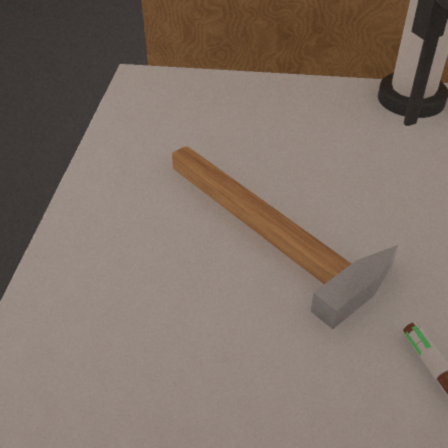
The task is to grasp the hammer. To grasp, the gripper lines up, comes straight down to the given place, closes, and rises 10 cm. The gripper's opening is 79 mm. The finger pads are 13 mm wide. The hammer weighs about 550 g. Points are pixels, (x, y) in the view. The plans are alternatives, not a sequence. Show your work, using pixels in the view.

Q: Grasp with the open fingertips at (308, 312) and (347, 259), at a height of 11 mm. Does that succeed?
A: Way in: clear.
The fingers overlap it by 16 mm from their tips.
Width at the pads: 61 mm
Once gripped, the pads press on it about 15° from head-on.
Weight: about 550 g
Center of mass: (338, 275), 18 mm horizontally from the middle of where it's gripped
The pads can hold that.
Answer: Yes

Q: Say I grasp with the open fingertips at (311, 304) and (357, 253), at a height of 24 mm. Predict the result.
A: Way in: clear.
The fingers overlap it by 3 mm from their tips.
They meet a corner or a slope.
That's too steep for friction to hold.
Answer: It slips out as the fingers close.

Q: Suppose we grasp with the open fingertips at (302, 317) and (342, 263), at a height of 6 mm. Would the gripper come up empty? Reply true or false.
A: Way in: clear.
The fingers overlap it by 21 mm from their tips.
Width at the pads: 60 mm
Once gripped, the pads press on it about 15° from head-on.
Weight: about 550 g
Center of mass: (338, 275), 16 mm horizontally from the middle of where it's gripped
The pads can hold that.
Answer: false

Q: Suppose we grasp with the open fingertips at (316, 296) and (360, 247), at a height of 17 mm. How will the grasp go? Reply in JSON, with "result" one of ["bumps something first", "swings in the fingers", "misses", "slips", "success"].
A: Way in: a finger hits the hammer at (315, 294).
Answer: {"result": "bumps something first"}

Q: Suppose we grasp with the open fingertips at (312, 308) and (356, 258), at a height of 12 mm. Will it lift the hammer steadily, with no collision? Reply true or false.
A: Way in: clear.
The fingers overlap it by 15 mm from their tips.
Width at the pads: 59 mm
Once gripped, the pads press on it about 10° from head-on.
Weight: about 550 g
Center of mass: (338, 275), 15 mm horizontally from the middle of where it's gripped
The pads can hold that.
Answer: true
